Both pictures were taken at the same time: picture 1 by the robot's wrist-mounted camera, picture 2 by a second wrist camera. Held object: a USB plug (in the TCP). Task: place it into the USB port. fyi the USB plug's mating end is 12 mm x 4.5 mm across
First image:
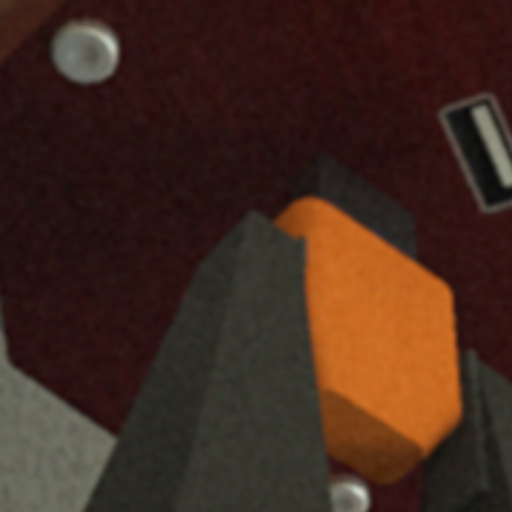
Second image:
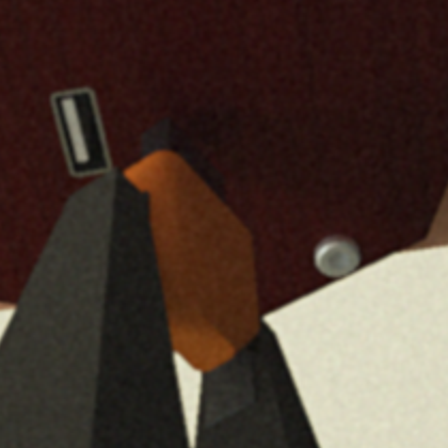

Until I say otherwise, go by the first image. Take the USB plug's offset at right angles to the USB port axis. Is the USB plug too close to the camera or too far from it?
Too far

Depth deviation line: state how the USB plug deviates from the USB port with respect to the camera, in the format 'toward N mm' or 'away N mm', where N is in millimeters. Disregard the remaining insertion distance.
away 1.1 mm

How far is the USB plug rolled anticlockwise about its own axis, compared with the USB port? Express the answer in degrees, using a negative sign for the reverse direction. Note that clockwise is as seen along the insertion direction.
27
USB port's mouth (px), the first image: [487, 154]
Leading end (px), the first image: [353, 196]
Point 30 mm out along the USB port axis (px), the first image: [510, 346]
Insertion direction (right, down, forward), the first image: [-0.01, -0.58, 0.82]
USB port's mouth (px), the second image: [81, 133]
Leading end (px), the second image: [183, 155]
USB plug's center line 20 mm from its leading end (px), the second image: [186, 250]
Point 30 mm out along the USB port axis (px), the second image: [69, 277]
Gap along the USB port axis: 4.2 mm
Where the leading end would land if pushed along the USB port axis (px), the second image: [183, 137]
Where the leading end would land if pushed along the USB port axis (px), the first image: [353, 172]
